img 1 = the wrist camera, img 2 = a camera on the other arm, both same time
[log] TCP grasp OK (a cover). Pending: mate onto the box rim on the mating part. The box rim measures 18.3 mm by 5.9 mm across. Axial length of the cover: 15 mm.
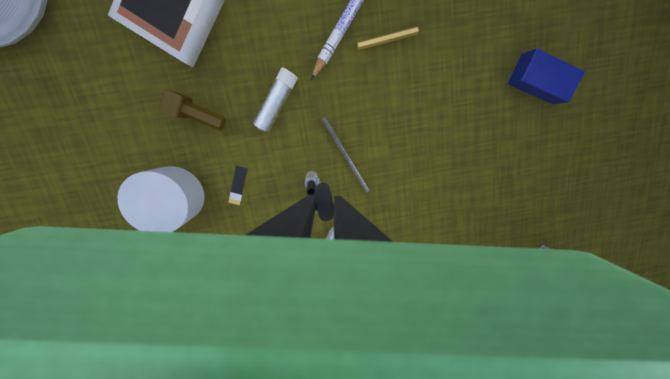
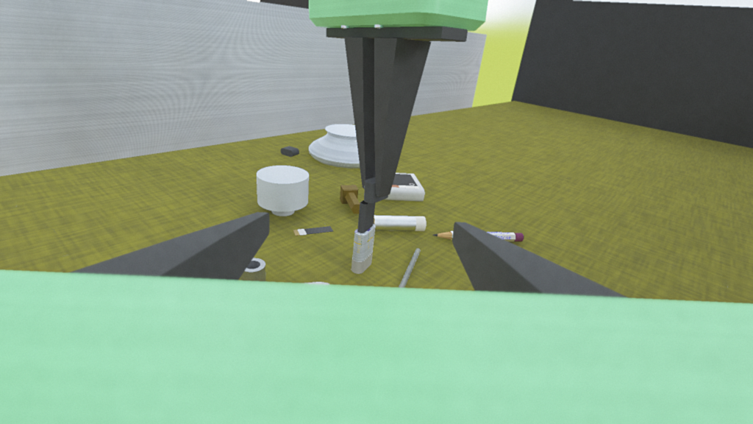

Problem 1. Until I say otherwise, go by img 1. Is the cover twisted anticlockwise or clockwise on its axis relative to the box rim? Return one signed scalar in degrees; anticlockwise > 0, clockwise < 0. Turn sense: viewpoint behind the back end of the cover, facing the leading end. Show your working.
Across its leading end, its midline runs from (317, 199) to (331, 196)
Matched to the box rim, that would run from (318, 201) to (331, 195)
So it's rolled about 12° clockwise
=> -12
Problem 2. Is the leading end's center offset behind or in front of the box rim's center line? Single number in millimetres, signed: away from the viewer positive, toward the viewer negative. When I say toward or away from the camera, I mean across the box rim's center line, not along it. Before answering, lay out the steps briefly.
Img 1: leading end at (324, 198), box rim at (314, 199)
Img 2: leading end at (376, 198), box rim at (368, 200)
Let g be the gap along the axis, d the offset away from img 1's camera, and s the offset to the right in img 1
s ≈ 6.9 mm
In img 1 it looks -0.7 mm out along the axis: 0.27 g + 0.96 d - 0.07 s = -0.7
In img 2 it looks 1.6 mm out along the axis: 0.91 g - 0.28 d - 0.29 s = 1.6
Solving: g = 3.6 mm, d = -1.2 mm
=> -1.2
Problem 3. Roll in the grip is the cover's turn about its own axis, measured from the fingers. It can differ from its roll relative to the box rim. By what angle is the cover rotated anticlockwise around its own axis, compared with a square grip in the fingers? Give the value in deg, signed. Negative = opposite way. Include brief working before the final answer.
Across its leading end, its midline runs from (317, 199) to (331, 196)
Square in the fingers, that would run from (317, 197) to (331, 198)
So it's rolled about 14° anticlockwise
=> 14
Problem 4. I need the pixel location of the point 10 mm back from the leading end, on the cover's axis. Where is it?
(324, 202)
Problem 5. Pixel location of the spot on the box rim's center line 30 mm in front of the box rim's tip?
(314, 213)
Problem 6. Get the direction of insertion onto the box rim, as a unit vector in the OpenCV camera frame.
[-0.08, -0.24, 0.97]
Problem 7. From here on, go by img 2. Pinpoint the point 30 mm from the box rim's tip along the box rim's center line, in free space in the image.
(372, 161)
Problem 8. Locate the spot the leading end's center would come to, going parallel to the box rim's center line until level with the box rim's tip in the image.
(375, 203)
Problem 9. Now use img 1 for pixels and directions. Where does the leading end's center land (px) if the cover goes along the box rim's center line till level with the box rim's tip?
(324, 196)
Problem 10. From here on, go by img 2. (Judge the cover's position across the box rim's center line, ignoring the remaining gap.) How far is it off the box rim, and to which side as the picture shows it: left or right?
5.7 mm to the right
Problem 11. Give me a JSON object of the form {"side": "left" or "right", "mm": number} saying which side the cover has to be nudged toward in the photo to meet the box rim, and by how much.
{"side": "left", "mm": 5.7}
